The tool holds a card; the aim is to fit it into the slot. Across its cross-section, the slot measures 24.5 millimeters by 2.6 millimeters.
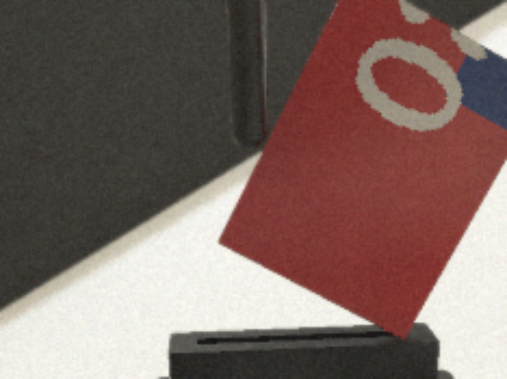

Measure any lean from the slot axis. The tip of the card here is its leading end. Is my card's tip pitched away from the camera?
No.
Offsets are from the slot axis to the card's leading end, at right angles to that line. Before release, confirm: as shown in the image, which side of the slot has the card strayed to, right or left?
Right
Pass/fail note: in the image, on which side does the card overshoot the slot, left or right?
Right
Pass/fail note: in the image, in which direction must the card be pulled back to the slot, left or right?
Left
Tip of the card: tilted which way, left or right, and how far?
29° to the left
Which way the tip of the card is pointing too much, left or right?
It points too much to the left.
